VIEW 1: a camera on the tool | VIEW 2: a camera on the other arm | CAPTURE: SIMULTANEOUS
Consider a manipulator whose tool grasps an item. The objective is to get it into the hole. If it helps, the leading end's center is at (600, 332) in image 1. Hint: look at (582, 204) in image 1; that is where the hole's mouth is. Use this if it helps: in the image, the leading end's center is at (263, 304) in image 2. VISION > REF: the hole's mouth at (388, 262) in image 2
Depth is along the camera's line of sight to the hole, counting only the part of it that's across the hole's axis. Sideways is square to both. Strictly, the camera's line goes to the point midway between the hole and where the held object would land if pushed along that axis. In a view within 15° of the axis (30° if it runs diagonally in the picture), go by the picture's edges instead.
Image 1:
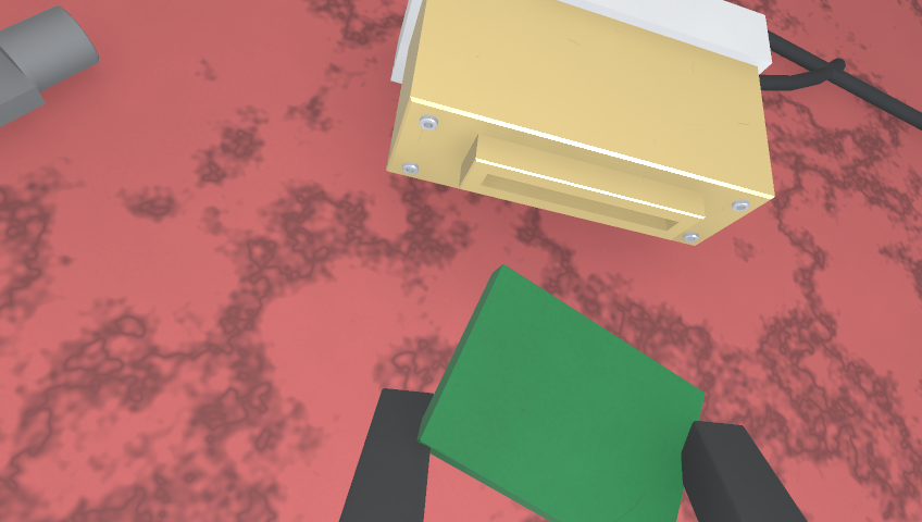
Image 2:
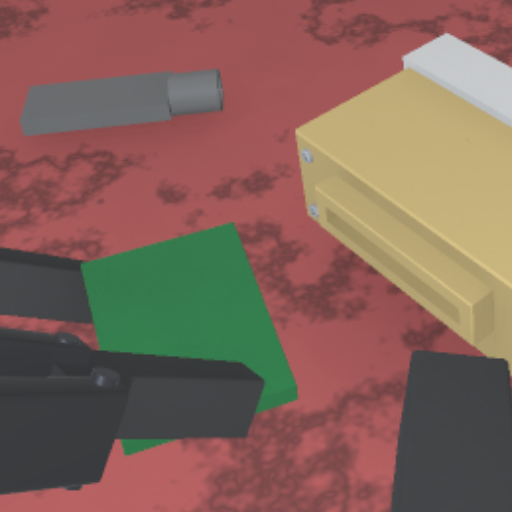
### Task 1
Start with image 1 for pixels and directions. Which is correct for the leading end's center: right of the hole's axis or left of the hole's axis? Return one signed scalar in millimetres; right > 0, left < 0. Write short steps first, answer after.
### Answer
Leading end at (600, 332), hole at (582, 204)
Gap along the axis ≈ 35.4 mm
Pushed straight in, it lands at (601, 181)
Its miss has a component of 19.2 px right
Scale that way ≈ 4.41 px/mm
Offset = 19.2 / 4.41 = 4.4 mm
Final answer: 4.4

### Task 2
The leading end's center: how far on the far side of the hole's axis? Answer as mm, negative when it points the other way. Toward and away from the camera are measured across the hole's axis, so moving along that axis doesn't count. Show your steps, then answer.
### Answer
Image 1: leading end at (600, 332), hole at (582, 204)
Image 2: leading end at (263, 304), hole at (388, 262)
Let g be the gap along the axis, d the offset away from image 1's camera, and s the offset to the right in image 1
s ≈ 4.3 mm
In image 1 it looks 25.5 mm out along the axis: 0.86 g + 0.5 d - 0.01 s = 25.5
In image 2 it looks -7.5 mm across the axis (down is positive): 0.92 d + 0.4 s = -7.5
Solving: g = 35.5 mm, d = -10.0 mm
Final answer: -10.0

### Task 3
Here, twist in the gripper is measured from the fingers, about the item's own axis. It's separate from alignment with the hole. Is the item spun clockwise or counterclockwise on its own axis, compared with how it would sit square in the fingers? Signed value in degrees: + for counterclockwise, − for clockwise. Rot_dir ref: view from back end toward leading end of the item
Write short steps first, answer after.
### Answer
Across its leading end, its midline runs from (498, 267) to (696, 394)
Square in the fingers, that would run from (486, 284) to (721, 384)
So it's rolled about 19° clockwise
Final answer: -19

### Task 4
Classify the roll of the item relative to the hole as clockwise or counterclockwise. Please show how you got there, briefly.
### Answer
Across its leading end, its midline runs from (498, 267) to (696, 394)
Matched to the hole, that would run from (493, 272) to (704, 392)
So it's rolled about 6° clockwise
Final answer: Clockwise

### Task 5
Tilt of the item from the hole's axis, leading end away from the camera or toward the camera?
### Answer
Away

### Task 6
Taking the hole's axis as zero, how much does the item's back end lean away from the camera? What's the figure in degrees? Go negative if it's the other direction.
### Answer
-11
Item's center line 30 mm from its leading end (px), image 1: (551, 477)
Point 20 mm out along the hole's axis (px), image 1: (580, 280)
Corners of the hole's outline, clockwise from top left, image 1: (487, 173), (679, 222), (666, 231), (480, 185)
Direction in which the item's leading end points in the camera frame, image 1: [0.40, -0.77, 0.49]
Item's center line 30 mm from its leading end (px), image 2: (129, 344)
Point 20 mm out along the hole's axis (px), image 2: (324, 304)
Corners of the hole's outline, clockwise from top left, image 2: (325, 206), (459, 309), (459, 325), (327, 221)
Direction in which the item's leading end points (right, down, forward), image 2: [0.93, -0.23, 0.29]
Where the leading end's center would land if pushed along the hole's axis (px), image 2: (383, 228)
